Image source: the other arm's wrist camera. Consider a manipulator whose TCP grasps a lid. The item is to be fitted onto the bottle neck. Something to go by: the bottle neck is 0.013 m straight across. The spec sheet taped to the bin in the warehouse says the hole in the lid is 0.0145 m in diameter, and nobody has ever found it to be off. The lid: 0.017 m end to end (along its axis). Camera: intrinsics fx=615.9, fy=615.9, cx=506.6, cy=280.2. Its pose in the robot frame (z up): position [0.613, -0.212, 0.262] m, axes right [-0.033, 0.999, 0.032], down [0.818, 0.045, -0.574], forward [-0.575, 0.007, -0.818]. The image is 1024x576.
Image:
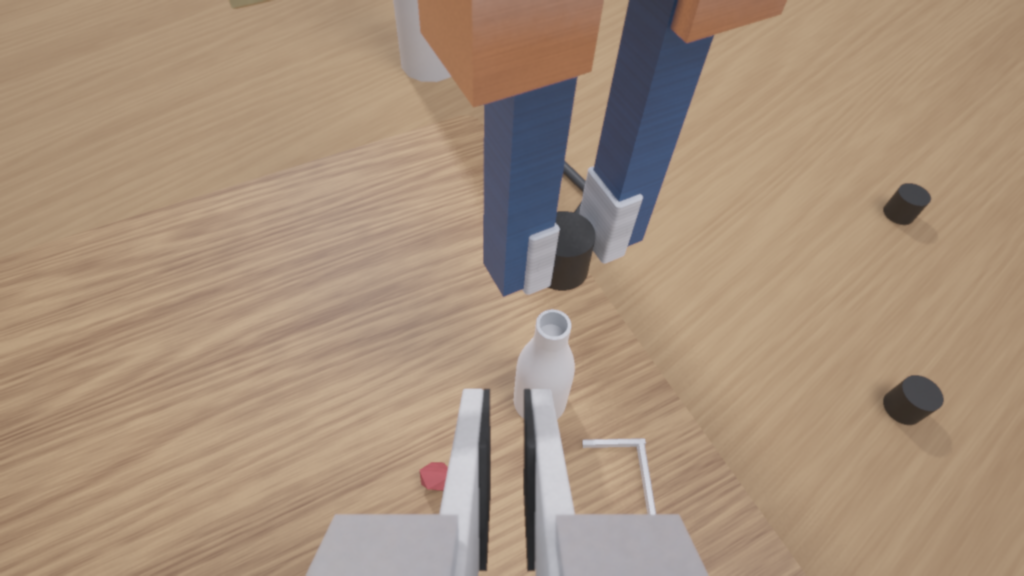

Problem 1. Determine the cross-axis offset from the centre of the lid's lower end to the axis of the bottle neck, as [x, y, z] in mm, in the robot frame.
[-5.1, 1.9, 0.0]

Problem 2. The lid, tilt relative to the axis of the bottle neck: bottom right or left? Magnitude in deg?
1° right

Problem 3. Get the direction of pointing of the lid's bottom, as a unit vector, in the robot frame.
[0.02, 0.01, -1.00]

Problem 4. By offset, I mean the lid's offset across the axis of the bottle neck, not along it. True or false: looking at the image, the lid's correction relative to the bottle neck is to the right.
True

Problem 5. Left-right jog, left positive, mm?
-1.0 mm

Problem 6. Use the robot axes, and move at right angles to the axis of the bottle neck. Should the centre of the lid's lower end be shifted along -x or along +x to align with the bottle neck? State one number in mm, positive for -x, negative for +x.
+5.1

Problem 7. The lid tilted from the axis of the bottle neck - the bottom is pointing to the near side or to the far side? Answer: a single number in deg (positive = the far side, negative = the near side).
-1

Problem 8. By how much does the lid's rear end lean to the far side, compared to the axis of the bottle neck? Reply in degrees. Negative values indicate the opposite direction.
+1

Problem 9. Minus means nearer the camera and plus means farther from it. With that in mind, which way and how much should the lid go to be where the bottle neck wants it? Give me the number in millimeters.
+5.4 mm

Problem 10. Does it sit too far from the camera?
No.

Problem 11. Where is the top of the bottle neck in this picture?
(553, 324)

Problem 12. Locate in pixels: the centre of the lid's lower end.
(560, 268)

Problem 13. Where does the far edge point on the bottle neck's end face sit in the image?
(556, 309)

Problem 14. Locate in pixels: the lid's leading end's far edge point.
(564, 247)

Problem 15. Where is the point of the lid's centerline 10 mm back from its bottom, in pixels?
(563, 248)

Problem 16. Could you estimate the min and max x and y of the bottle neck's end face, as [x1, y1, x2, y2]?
[536, 309, 571, 339]

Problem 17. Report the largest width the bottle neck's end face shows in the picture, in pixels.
35

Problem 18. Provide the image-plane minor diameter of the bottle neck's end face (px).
30

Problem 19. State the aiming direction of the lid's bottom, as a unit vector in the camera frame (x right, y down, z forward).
[-0.02, 0.59, 0.81]

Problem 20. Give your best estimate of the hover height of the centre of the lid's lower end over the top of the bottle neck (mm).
41.6

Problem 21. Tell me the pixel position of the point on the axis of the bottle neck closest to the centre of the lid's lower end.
(566, 255)

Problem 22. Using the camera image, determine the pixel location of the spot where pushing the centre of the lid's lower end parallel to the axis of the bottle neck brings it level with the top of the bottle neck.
(548, 336)

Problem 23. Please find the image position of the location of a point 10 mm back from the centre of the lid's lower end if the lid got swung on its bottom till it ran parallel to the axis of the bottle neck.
(563, 248)
